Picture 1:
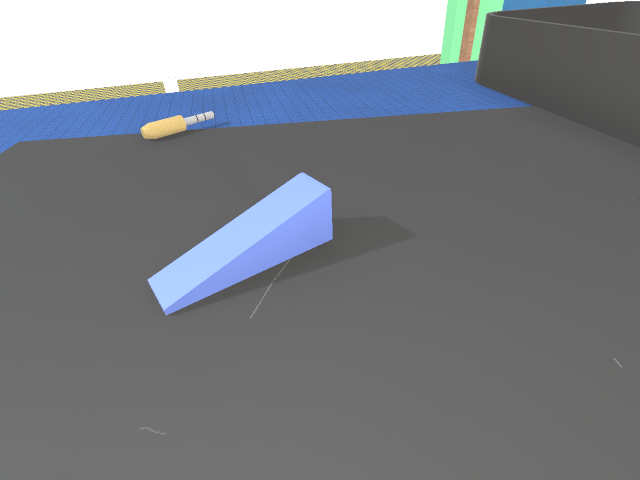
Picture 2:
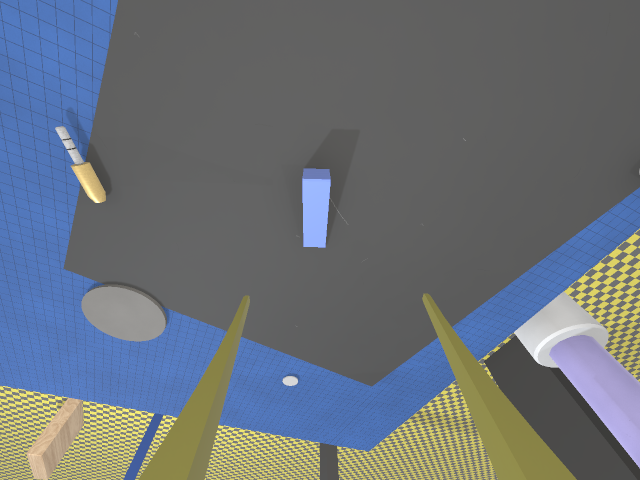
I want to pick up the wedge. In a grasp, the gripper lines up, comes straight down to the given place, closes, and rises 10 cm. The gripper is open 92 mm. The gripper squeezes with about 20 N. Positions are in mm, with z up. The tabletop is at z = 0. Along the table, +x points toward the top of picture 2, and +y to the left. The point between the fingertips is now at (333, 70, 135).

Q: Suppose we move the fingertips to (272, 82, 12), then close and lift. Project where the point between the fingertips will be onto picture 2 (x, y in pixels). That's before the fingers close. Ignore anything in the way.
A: (315, 256)

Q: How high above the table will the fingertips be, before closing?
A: 12 mm

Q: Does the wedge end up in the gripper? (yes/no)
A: no

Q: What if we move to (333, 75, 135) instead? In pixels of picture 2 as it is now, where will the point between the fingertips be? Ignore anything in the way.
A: (327, 297)

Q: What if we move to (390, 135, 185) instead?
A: (104, 274)

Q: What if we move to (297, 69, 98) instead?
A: (333, 296)
